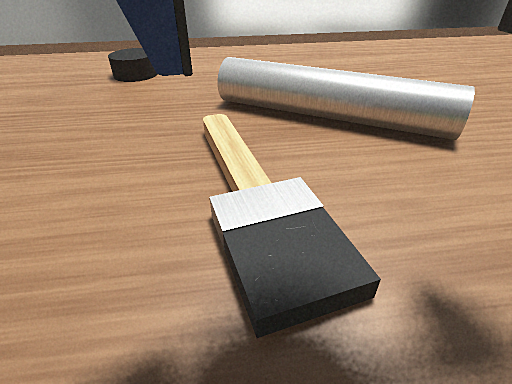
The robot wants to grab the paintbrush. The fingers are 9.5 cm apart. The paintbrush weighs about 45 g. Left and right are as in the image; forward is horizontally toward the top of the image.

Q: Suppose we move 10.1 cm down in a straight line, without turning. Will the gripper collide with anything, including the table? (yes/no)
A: yes
